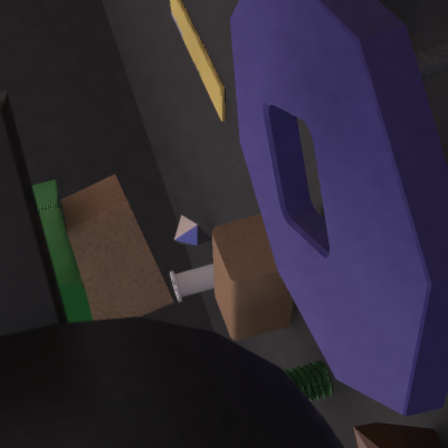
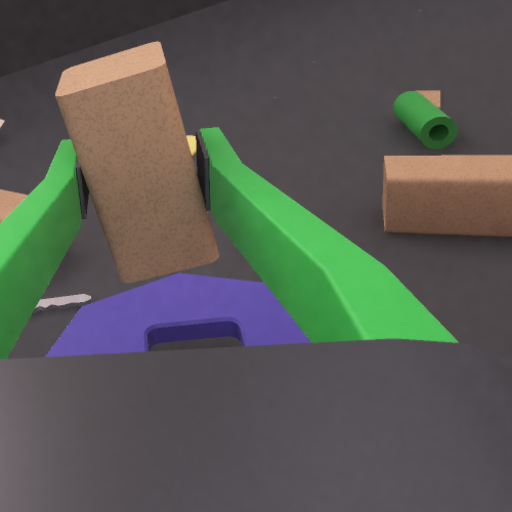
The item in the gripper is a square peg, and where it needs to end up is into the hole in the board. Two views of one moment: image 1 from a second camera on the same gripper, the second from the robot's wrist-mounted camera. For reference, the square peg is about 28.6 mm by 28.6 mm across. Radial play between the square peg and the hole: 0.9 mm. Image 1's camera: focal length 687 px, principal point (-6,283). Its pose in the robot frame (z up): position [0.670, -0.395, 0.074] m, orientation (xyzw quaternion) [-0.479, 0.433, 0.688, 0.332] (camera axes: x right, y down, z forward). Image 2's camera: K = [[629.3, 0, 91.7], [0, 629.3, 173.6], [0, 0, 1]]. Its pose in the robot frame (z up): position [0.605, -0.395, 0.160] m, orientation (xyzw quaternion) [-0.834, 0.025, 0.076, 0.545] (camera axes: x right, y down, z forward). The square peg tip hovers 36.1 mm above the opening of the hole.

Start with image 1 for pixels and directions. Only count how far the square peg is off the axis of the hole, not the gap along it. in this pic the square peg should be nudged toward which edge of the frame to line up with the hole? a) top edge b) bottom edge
a
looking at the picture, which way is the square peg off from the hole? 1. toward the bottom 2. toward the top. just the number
1
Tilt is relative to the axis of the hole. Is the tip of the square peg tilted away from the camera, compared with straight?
No
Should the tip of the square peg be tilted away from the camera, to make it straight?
Yes
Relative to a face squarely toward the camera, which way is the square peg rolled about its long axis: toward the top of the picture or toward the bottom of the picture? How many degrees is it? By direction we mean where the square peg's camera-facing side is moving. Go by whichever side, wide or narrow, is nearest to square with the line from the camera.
Down, 22°
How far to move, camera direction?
6 mm toward the camera.
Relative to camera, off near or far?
Far
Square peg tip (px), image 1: (143,235)
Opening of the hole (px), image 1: (294,177)
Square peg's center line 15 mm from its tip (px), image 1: (88,260)
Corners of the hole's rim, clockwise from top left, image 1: (262,103), (309,127), (329,259), (282,216)
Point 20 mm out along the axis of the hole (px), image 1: (208,202)
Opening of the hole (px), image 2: (196,352)
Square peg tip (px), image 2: (166,246)
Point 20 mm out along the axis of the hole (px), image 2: (190,299)
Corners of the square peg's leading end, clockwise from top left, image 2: (120,235), (207,212), (220,260), (120,285)
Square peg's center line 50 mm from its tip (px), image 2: (117,90)
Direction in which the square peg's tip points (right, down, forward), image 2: [0.31, 0.88, 0.37]
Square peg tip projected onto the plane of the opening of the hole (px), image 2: (178,344)
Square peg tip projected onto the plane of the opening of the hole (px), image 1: (291,192)
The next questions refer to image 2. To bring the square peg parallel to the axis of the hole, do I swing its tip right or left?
Left
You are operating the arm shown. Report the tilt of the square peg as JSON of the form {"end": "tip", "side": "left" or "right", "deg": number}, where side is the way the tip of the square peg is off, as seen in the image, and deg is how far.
{"end": "tip", "side": "right", "deg": 9}
